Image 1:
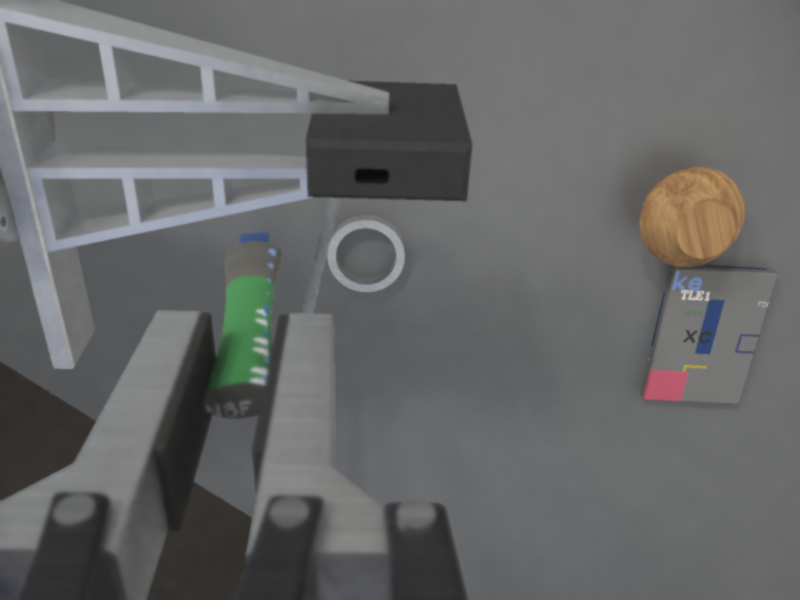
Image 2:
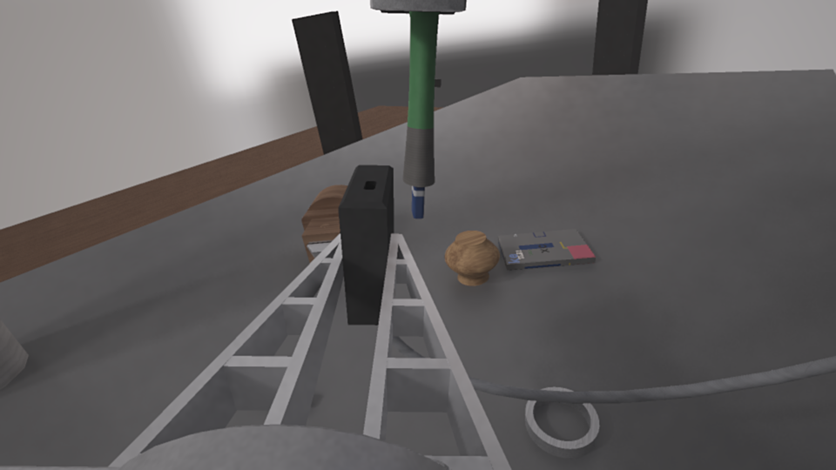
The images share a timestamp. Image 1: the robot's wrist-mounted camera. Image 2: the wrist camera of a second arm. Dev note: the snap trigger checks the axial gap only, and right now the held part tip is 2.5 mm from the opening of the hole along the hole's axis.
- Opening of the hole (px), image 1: (371, 176)
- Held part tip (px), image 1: (254, 237)
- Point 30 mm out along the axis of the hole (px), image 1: (370, 241)
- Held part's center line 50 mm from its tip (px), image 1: (242, 377)
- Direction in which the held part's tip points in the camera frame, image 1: [-0.11, -0.56, 0.82]
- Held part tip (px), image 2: (417, 214)
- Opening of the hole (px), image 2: (370, 185)
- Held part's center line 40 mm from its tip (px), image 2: (423, 36)
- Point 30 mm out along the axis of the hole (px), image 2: (366, 83)
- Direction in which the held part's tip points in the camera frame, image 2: [-0.03, 0.92, 0.38]
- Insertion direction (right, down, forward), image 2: [-0.02, 0.88, 0.47]
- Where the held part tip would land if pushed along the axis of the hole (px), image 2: (417, 223)
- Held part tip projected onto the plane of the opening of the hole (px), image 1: (256, 232)
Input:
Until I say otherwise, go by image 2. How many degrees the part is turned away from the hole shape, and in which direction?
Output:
5° counterclockwise
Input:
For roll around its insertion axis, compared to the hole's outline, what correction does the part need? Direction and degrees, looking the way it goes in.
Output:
Clockwise 5°
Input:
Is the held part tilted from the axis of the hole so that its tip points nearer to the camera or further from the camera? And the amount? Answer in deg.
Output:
Nearer, 6 degrees
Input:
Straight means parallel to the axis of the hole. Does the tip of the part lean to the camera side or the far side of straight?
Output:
It leans to the camera side, by 6°.
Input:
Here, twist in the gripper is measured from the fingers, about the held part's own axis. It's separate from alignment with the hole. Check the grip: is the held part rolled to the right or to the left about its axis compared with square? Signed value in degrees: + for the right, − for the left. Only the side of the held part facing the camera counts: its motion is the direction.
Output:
5
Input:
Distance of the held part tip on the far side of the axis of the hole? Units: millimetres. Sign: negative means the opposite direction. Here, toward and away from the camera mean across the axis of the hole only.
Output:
-27
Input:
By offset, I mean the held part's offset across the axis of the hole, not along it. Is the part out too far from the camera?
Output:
No
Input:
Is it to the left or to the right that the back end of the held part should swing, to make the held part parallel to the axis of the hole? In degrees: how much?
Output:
Left, 1 degree
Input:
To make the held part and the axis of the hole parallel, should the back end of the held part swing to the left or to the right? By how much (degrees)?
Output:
Left, 1 degree
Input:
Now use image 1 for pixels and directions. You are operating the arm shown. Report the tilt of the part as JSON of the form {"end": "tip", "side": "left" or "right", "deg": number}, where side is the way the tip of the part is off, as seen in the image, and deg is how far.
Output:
{"end": "tip", "side": "left", "deg": 6}
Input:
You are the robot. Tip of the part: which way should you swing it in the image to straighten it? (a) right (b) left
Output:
a
